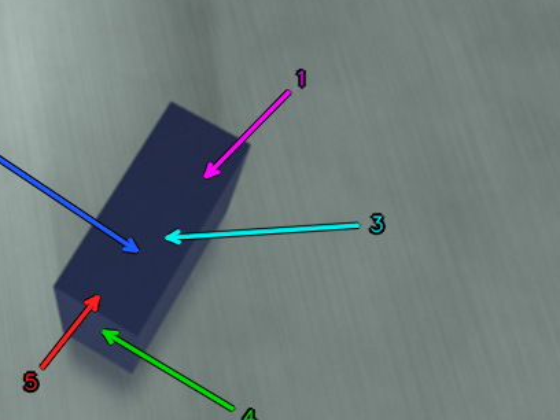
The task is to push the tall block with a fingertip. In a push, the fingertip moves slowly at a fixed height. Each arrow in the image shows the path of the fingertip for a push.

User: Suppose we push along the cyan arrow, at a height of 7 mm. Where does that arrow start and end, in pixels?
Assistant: From [357, 225] to [167, 237]

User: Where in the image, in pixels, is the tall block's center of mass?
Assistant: [150, 244]

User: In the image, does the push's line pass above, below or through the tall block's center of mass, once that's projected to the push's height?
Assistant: Above it

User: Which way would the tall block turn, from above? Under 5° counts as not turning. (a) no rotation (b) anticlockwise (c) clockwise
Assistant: b
